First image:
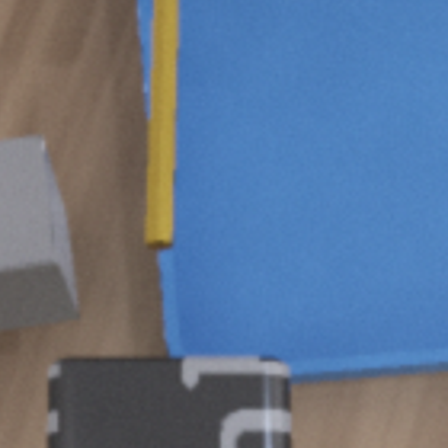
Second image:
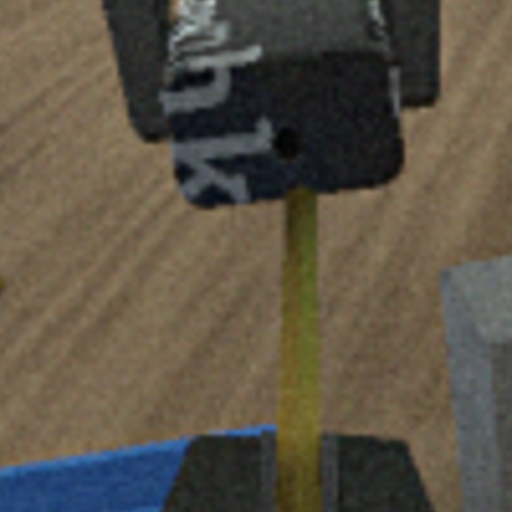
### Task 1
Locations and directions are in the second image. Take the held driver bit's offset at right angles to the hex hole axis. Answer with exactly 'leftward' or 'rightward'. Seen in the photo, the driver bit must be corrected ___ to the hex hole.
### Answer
leftward

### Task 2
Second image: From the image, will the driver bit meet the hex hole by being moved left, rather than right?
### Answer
Yes

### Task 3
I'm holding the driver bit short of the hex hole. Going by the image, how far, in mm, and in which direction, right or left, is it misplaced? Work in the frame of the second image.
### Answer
1.3 mm, right

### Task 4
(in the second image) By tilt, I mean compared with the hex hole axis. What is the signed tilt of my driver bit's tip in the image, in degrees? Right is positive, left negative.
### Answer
2°

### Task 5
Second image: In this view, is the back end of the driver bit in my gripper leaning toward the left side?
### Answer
Yes
